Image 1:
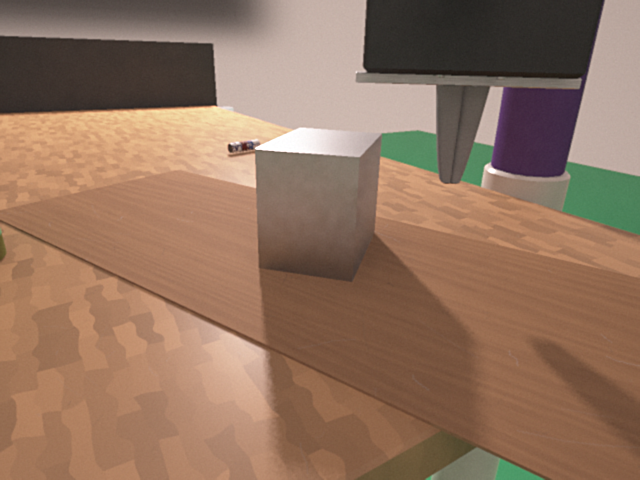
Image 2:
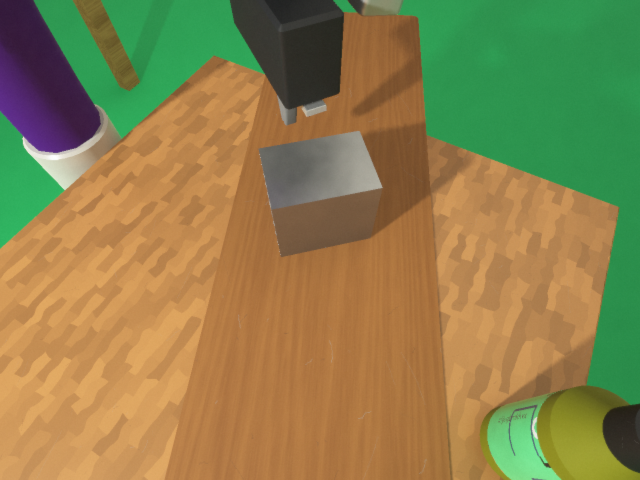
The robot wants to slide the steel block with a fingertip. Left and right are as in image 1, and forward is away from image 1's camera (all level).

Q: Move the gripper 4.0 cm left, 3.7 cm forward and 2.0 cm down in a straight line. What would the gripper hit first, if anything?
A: The steel block
